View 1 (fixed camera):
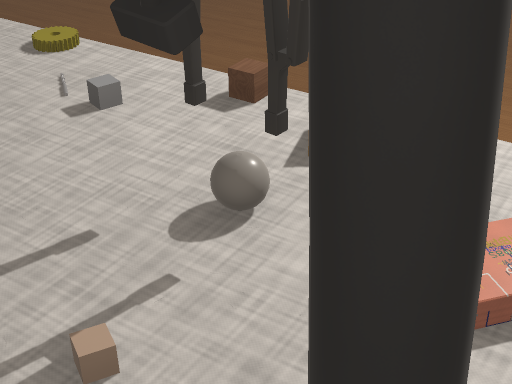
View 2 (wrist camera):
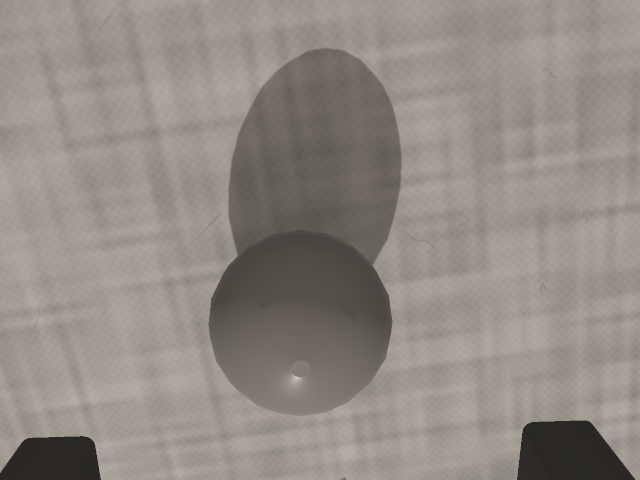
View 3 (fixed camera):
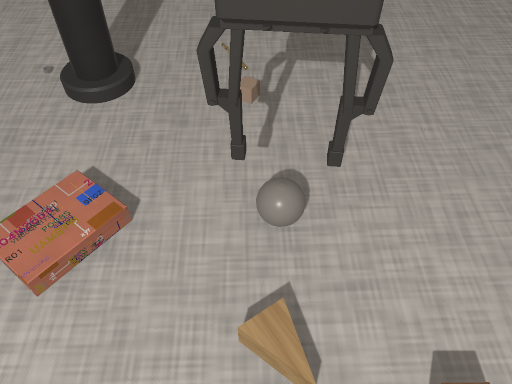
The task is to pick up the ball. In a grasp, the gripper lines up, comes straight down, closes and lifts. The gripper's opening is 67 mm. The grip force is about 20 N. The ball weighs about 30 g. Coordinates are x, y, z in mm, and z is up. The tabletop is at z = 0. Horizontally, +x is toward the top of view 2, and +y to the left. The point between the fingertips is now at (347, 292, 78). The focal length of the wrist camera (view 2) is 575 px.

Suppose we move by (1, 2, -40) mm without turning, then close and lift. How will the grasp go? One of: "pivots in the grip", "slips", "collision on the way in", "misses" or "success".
slips
